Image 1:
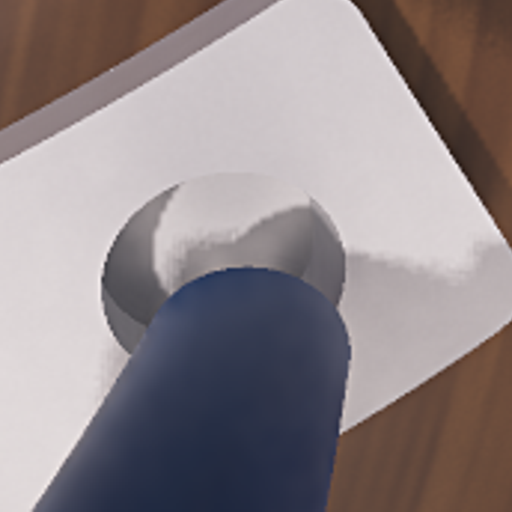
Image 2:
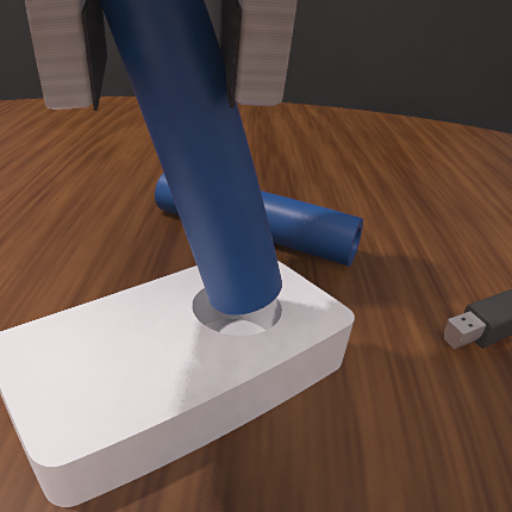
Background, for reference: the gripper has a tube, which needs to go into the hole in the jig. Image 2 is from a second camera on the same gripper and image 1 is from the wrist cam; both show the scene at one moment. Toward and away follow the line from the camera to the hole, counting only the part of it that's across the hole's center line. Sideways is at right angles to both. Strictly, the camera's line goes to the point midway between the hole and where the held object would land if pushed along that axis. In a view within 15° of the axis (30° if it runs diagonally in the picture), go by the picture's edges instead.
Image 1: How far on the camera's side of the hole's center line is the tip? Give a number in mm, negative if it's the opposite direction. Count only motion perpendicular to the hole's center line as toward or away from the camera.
-4.6

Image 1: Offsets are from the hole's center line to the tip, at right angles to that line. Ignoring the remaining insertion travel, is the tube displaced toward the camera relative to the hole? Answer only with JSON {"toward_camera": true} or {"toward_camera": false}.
{"toward_camera": false}

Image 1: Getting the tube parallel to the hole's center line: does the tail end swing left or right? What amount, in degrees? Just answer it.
right, 16 deg

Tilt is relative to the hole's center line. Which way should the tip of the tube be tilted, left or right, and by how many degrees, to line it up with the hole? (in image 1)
Left, 16 degrees
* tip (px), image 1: [247, 355]
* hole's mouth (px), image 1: [225, 282]
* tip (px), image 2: [245, 289]
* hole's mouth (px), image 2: [237, 306]
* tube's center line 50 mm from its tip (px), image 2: [186, 99]
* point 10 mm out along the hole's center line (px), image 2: [239, 275]
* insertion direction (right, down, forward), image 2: [0.03, 0.85, 0.52]
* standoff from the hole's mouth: 8.9 mm
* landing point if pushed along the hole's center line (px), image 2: [242, 316]
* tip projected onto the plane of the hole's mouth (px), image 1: [232, 322]
